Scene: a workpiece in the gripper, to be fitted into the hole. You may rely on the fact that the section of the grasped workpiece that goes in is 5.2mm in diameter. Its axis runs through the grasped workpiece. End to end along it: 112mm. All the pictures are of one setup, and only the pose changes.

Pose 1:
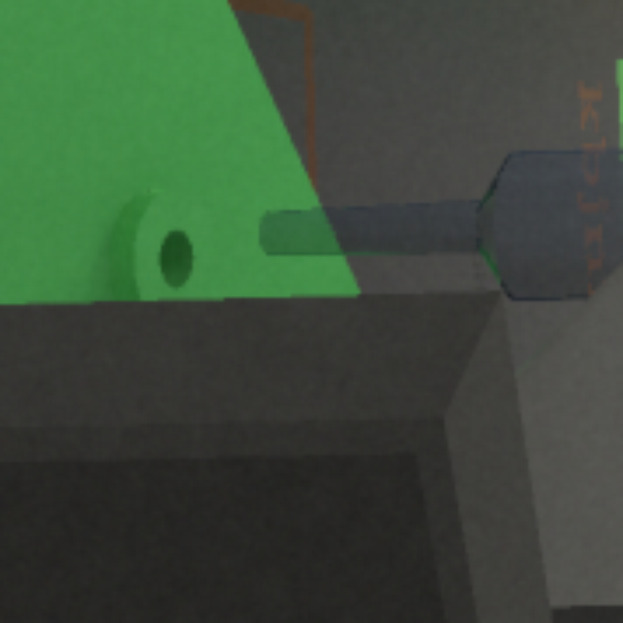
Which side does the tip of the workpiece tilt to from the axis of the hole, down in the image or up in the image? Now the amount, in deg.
Up, 2°
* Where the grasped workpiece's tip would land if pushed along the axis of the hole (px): (175, 239)

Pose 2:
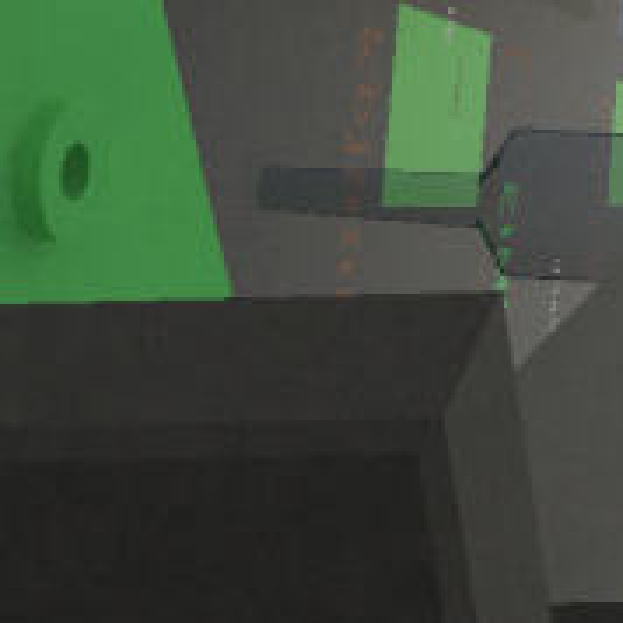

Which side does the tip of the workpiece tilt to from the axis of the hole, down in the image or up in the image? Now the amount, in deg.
0°
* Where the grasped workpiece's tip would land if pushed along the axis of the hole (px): (69, 176)

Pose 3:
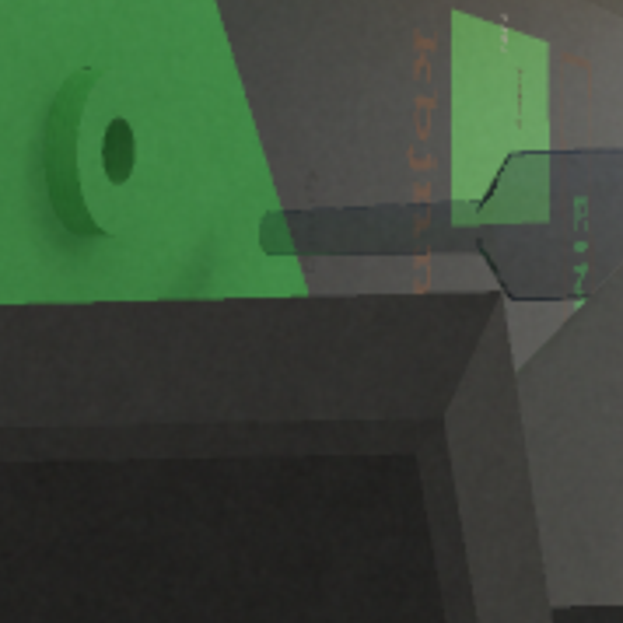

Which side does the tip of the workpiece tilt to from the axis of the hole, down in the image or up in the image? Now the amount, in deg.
0°
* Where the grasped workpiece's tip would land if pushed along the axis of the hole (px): (251, 233)
